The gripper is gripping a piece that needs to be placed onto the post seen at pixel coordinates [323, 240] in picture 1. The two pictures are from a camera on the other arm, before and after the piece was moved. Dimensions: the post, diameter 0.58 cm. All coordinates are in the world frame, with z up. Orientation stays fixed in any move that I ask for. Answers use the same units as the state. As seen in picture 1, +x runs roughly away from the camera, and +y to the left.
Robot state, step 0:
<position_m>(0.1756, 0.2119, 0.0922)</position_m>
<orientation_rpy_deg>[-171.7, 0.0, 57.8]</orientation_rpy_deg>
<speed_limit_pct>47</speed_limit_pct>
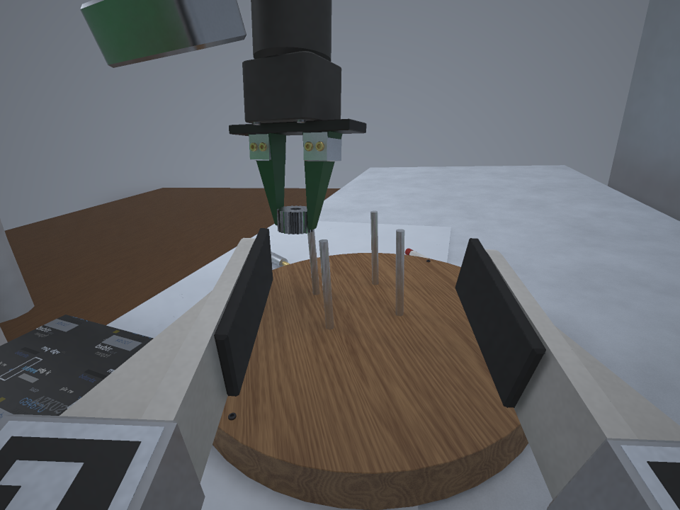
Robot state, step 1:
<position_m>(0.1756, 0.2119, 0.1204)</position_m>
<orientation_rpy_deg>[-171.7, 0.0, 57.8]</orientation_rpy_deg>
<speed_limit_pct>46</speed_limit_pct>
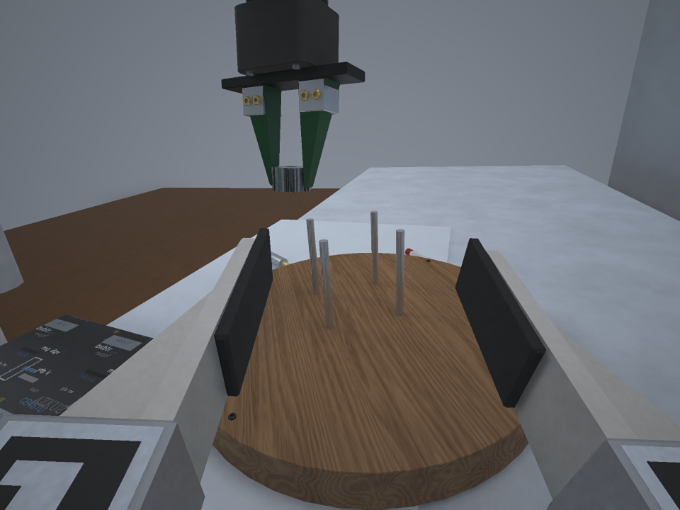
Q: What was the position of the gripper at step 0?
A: (0.1756, 0.2119, 0.0922)
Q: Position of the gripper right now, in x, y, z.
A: (0.1756, 0.2119, 0.1204)
